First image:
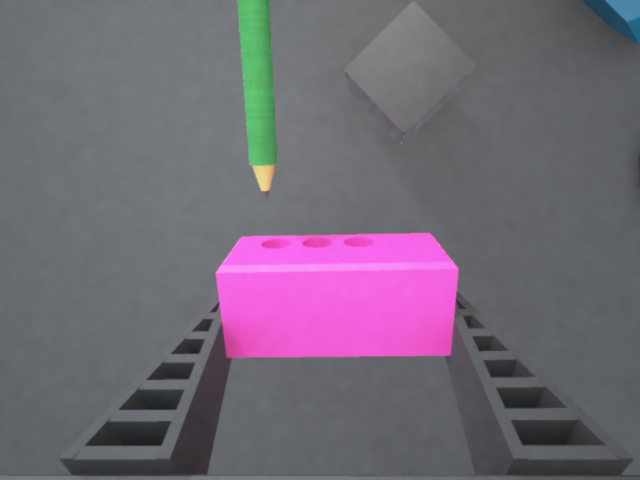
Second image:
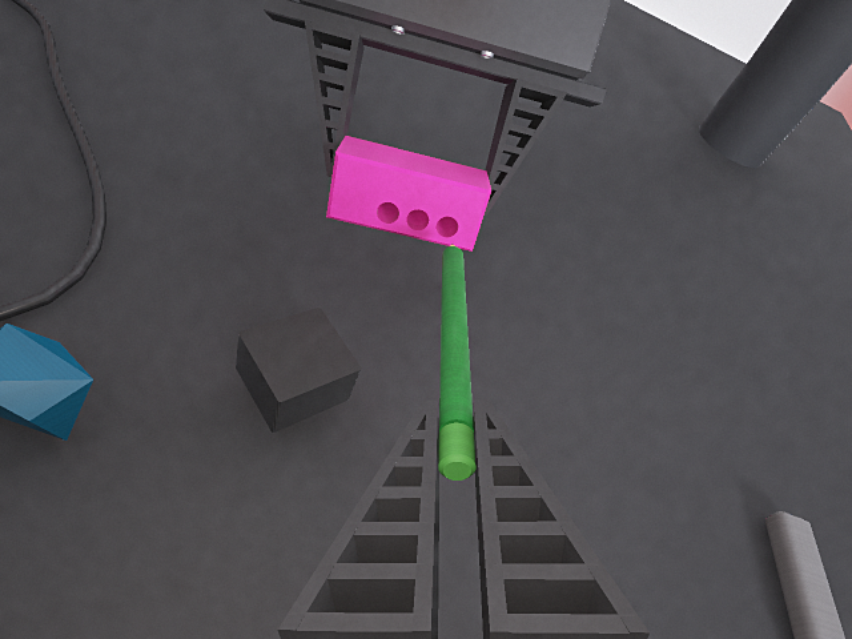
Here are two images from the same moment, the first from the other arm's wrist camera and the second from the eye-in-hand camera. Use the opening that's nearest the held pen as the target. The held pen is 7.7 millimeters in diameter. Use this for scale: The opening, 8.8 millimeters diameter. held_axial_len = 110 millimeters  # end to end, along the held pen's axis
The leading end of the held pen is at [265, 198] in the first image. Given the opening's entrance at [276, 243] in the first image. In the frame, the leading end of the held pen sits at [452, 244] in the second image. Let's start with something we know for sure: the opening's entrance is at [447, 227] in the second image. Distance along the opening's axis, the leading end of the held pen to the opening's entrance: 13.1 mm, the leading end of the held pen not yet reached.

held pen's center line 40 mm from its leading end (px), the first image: [256, 42]
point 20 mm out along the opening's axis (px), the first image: [271, 174]
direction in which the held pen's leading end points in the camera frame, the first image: [0.02, 0.95, 0.32]
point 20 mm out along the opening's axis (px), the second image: [448, 248]
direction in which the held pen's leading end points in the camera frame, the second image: [0.03, -0.55, 0.84]
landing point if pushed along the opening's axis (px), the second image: [451, 231]
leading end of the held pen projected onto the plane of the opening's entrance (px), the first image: [269, 242]
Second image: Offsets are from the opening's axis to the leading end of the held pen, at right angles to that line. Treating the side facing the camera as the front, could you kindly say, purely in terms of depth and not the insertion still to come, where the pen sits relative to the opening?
Behind it
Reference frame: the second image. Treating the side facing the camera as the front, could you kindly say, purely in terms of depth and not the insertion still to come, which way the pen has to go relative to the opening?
Toward the front
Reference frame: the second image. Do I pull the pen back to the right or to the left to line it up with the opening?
left
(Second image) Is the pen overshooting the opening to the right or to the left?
right
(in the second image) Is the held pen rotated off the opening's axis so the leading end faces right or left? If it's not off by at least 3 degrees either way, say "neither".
neither
